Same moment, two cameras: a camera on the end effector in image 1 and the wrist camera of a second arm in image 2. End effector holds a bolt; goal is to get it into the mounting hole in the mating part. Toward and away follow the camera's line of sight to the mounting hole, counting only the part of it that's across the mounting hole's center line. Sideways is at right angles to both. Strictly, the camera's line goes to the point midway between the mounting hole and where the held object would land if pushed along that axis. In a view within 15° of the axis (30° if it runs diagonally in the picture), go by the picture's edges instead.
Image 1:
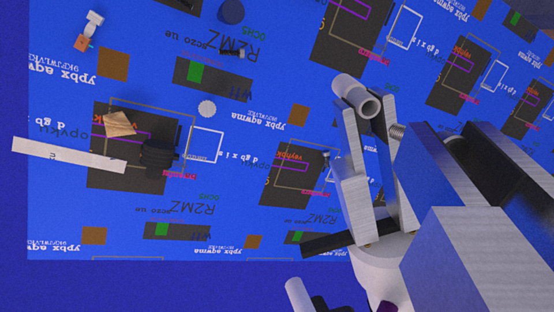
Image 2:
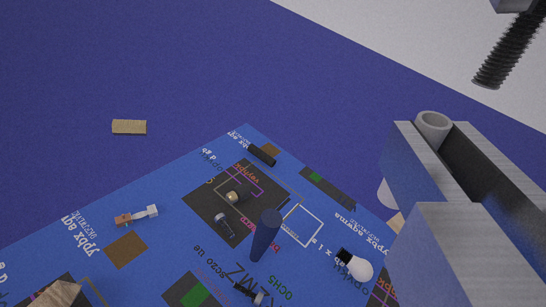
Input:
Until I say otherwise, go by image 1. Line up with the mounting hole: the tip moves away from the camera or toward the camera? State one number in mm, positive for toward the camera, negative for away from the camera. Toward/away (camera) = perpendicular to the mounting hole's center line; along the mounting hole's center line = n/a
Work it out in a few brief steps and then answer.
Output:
Image 1: tip at (394, 130), mounting hole at (369, 108)
Image 2: tip at (484, 85), mounting hole at (434, 119)
Let g be the gap along the axis, d the offset away from image 1's camera, and s the offset downward in image 1
s ≈ 0.1 mm
In image 1 it looks 16.2 mm out along the axis: 0.53 g + 0.85 d = 16.2
In image 2 it looks 14.4 mm out along the axis: 0.87 g - 0.15 d - 0.47 s = 14.4
Solving: g = 18.0 mm, d = 7.9 mm
Final answer: 7.9
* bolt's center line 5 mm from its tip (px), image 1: (400, 133)
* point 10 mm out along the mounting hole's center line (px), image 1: (377, 115)
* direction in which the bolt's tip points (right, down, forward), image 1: [-0.20, -0.36, 0.91]
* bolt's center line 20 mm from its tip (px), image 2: (533, 13)
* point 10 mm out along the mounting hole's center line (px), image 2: (447, 96)
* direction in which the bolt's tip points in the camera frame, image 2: [-0.16, 0.79, 0.59]
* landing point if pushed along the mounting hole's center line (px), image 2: (455, 130)
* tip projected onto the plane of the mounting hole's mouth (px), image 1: (378, 116)

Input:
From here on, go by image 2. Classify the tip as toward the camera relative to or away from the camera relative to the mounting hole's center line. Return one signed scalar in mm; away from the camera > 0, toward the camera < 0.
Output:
-2.3

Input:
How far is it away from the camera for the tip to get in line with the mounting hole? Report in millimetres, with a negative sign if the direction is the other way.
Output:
2.3
